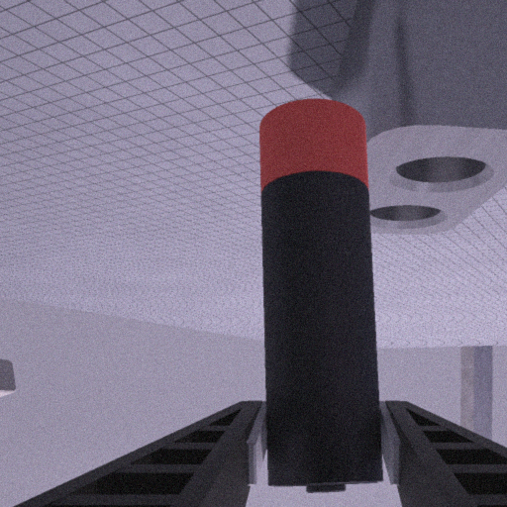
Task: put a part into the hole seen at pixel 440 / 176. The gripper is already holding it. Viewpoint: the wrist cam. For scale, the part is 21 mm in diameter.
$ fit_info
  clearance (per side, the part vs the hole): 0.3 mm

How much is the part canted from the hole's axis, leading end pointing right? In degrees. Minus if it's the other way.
-4
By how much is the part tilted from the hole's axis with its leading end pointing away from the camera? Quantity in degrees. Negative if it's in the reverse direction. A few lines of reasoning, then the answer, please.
If it were straight, the part would be seen about 67° from end-on
It's seen about 60° from end-on
Its rear end leans 67 - 60 = 7° towards the camera, so its leading end points away from the camera
Answer: +7
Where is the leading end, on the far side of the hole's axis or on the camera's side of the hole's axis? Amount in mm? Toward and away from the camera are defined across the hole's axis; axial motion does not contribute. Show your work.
Leading end at (312, 127), hole at (440, 176)
Gap along the axis ≈ 1.4 mm
Pushed straight in, it lands at (312, 120)
Its miss has a component of 57.1 px towards the camera
Scale that way ≈ 1.71 px/mm
Offset = 57.1 / 1.71 = 33.4 mm
Answer: camera's side, 33.4 mm
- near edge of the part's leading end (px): (306, 97)
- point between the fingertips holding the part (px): (323, 417)
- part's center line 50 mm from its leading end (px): (321, 376)
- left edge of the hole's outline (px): (395, 176)
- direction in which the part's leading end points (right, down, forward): [-0.04, -0.99, 0.15]
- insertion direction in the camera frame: [0.02, -1.00, 0.03]
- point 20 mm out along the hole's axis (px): (439, 257)
